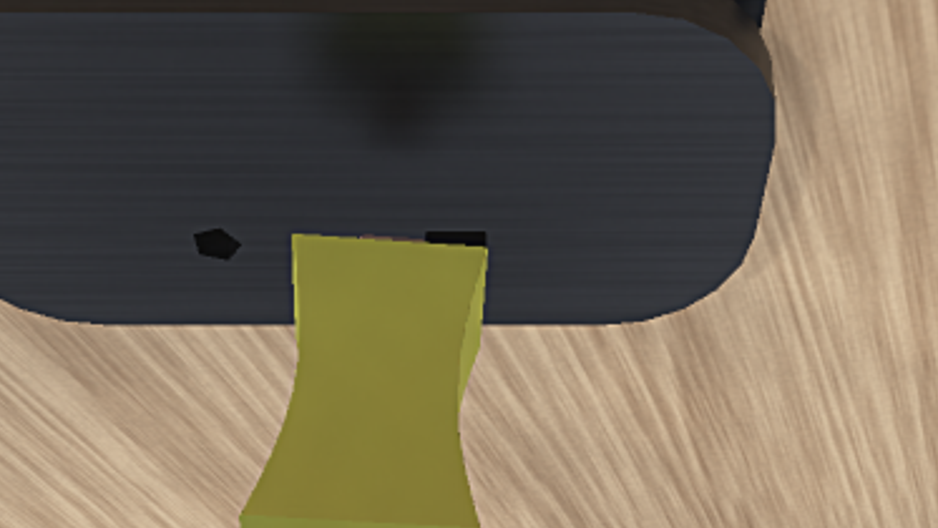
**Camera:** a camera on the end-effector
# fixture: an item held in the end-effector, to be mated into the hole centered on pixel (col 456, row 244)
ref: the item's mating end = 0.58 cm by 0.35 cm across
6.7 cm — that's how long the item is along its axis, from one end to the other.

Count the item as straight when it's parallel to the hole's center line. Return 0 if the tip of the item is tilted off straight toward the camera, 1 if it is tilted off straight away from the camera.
1

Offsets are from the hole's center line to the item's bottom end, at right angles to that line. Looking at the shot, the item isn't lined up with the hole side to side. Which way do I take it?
Right

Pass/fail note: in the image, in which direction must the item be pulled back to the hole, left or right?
Right

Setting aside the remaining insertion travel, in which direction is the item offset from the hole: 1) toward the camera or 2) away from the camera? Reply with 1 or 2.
1

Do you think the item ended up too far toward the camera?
Yes

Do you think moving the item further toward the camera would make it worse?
Yes
